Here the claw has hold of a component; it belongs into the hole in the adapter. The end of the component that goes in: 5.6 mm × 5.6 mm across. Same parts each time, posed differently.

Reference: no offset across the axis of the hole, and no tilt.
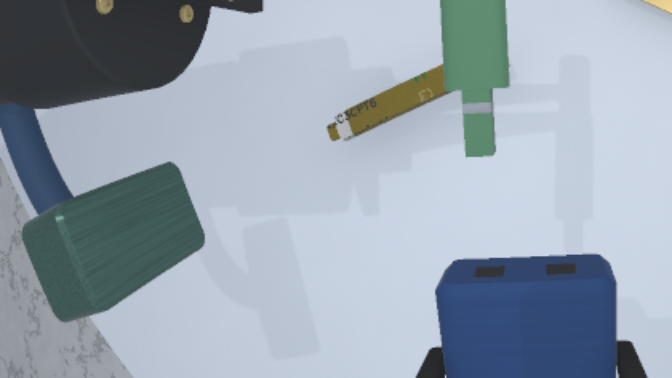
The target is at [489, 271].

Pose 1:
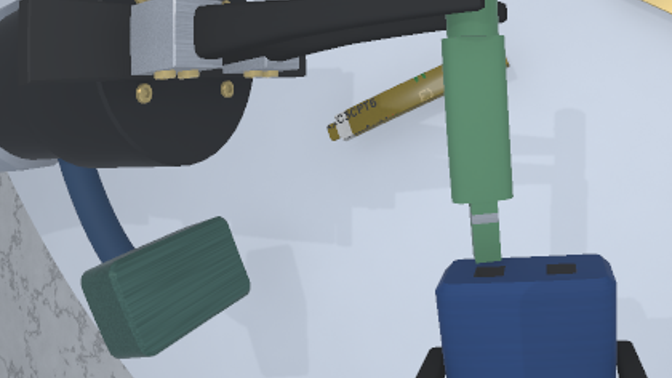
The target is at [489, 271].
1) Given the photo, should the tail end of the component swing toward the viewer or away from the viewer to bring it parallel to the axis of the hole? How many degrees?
0.0 degrees
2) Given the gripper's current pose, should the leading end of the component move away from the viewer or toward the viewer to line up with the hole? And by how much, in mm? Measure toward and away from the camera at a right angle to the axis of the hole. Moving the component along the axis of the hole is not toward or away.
toward, 4 mm
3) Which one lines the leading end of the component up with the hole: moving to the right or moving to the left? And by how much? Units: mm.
0 mm
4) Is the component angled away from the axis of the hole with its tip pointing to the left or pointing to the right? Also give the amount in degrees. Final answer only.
0.0 degrees
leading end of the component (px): [487, 258]

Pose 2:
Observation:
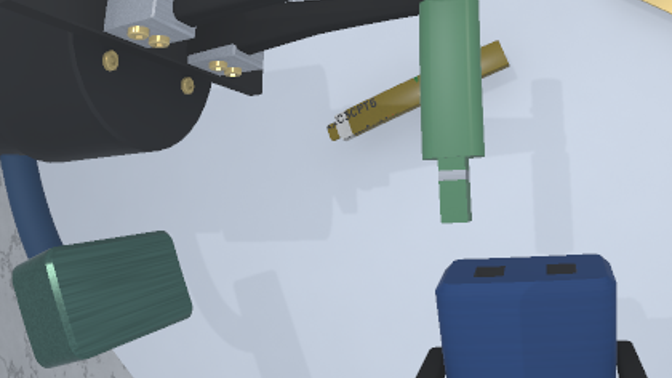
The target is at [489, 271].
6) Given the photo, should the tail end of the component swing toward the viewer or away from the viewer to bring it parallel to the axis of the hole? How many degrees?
toward, 12.5 degrees
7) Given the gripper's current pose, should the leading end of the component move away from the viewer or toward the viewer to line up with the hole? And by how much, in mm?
0 mm
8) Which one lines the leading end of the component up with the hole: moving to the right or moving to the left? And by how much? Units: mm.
right, 6 mm
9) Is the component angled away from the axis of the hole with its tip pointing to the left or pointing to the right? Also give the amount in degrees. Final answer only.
left, 1.3 degrees
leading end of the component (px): [456, 222]

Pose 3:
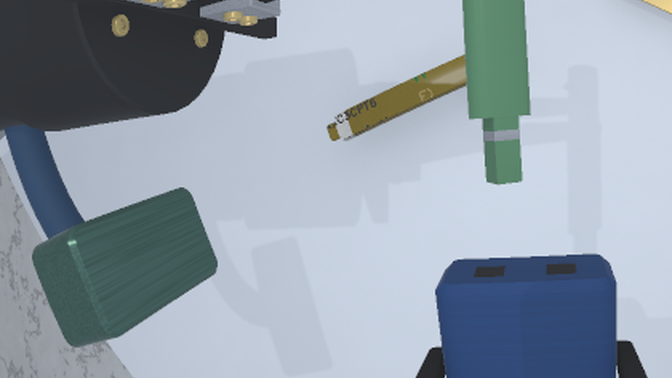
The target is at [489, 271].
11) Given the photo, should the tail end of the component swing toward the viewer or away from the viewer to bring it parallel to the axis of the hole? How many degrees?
toward, 2.8 degrees
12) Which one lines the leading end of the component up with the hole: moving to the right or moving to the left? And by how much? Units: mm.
left, 4 mm
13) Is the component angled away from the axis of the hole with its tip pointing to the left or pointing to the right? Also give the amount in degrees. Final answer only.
right, 0.2 degrees
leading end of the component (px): [504, 182]

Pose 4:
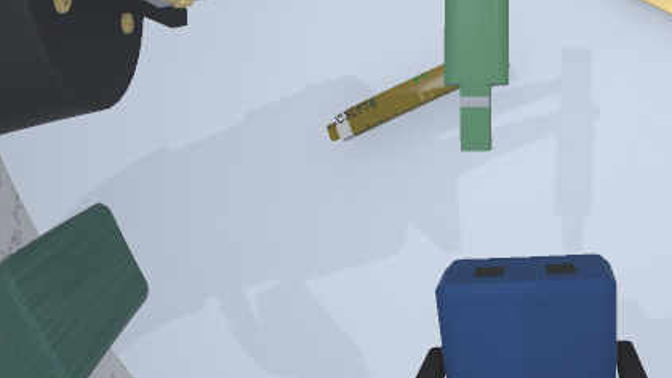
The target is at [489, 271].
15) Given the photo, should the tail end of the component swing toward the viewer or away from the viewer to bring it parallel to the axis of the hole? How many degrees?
toward, 5.7 degrees
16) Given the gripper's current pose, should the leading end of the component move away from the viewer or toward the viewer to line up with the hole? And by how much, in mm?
away, 1 mm
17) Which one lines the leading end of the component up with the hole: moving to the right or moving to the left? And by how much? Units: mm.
right, 1 mm
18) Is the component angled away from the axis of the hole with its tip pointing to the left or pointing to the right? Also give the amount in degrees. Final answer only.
left, 3.3 degrees
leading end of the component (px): [476, 150]

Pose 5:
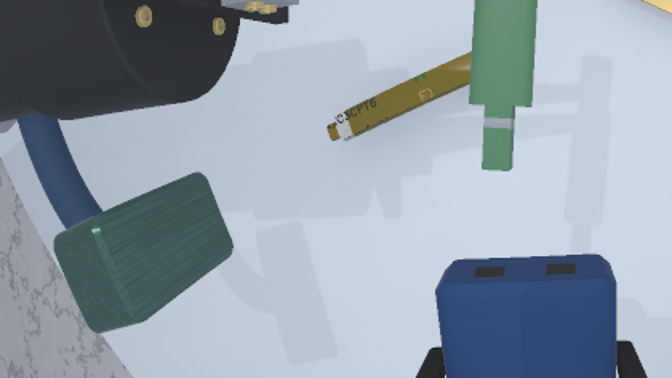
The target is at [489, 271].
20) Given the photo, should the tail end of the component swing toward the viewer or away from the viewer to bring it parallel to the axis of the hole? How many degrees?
toward, 3.8 degrees
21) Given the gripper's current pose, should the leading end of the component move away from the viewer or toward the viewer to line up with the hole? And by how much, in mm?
toward, 2 mm
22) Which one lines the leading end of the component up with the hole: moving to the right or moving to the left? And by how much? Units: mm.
left, 3 mm
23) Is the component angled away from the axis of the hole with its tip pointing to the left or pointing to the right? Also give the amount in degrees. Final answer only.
left, 6.1 degrees
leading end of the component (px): [497, 169]

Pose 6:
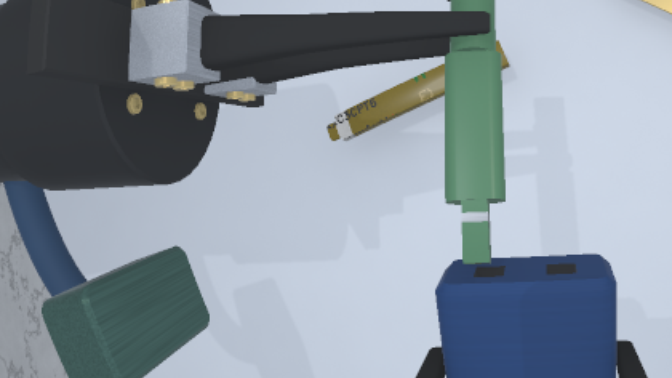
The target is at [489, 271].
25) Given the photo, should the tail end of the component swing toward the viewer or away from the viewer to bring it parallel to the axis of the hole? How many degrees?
toward, 21.3 degrees
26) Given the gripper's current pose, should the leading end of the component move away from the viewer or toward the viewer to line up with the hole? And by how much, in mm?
0 mm
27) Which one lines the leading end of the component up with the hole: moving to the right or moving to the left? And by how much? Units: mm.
right, 2 mm
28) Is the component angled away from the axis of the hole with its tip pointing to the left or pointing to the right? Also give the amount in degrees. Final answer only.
left, 2.5 degrees
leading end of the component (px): [477, 263]

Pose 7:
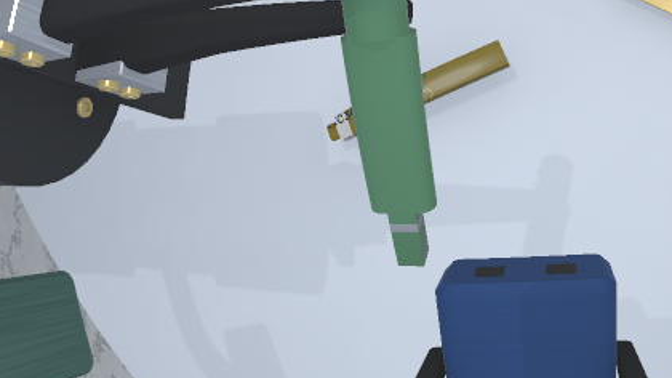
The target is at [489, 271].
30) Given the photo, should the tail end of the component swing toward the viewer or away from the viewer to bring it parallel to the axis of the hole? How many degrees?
away, 20.3 degrees
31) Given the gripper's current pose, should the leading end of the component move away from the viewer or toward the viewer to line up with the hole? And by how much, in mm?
away, 1 mm
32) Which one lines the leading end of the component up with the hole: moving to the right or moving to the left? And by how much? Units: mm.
right, 16 mm
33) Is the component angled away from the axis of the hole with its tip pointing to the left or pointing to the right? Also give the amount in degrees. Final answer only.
right, 2.2 degrees
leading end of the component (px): [414, 258]
